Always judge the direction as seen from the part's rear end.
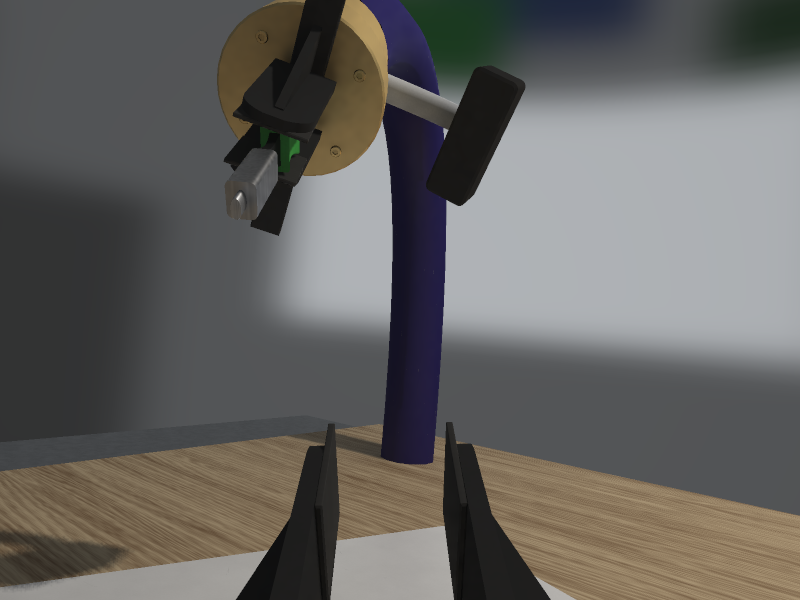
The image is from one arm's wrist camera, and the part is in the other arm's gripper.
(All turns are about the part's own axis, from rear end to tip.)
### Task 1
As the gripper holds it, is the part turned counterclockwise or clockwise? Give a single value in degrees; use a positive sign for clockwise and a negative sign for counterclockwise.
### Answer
15
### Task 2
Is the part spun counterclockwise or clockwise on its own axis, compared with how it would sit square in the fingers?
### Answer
clockwise
